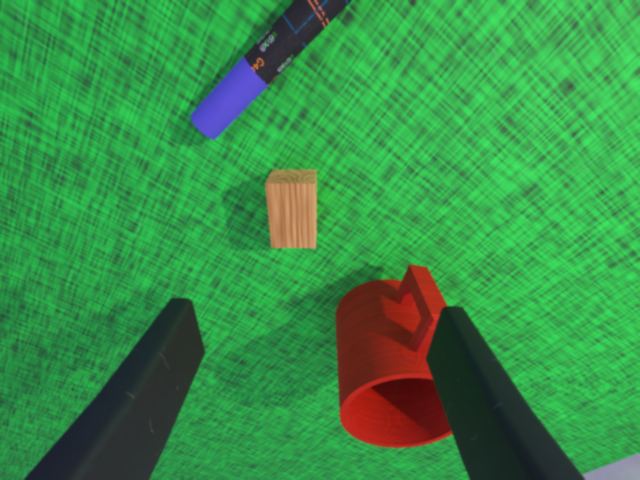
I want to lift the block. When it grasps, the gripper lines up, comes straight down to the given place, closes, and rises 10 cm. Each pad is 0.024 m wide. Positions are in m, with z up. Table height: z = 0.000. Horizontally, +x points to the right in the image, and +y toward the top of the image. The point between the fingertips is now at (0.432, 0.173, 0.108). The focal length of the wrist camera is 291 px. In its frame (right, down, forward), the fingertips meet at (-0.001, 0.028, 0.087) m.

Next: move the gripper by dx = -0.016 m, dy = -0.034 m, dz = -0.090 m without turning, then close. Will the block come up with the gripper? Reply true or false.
false

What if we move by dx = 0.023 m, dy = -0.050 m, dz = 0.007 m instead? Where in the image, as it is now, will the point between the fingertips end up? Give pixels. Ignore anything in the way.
(380, 445)

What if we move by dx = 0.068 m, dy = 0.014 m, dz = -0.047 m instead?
(484, 220)

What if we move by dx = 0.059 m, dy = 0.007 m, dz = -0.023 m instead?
(484, 269)

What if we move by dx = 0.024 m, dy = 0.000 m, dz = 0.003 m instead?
(398, 341)

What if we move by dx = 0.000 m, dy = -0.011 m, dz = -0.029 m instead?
(318, 295)

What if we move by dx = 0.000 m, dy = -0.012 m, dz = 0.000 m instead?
(316, 358)

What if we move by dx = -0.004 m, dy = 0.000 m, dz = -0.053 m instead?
(310, 242)

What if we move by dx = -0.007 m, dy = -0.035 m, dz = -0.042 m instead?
(304, 315)
